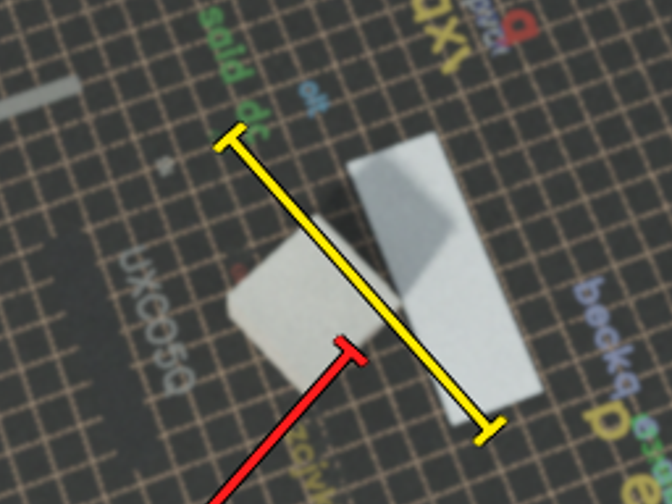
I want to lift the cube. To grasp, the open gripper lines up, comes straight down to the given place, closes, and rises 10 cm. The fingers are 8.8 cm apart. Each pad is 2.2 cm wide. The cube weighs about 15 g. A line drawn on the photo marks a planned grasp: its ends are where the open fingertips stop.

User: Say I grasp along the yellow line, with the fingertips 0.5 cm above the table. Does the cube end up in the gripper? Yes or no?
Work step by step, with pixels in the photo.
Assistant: Open fingertips: (229, 137) and (490, 430)
Way in: clear.
The fingers overlap it by 2.1 cm from their tips.
Width at the pads: 2.4 cm
Once gripped, the pads press on it head-on.
Weight: about 15 g
Center of mass: (311, 309), 1.0 cm horizontally from the middle of where it's gripped
The pads can hold that.
Answer: Yes
